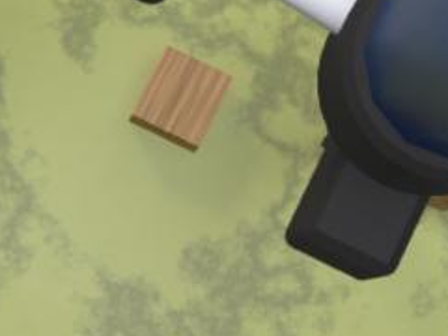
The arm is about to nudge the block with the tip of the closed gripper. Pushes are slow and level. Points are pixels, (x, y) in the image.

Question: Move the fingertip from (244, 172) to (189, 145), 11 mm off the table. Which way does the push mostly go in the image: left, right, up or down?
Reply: left

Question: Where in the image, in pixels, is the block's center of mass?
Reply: (180, 99)

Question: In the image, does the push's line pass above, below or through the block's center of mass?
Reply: Below it

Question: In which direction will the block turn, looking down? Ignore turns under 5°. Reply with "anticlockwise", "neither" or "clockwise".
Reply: clockwise
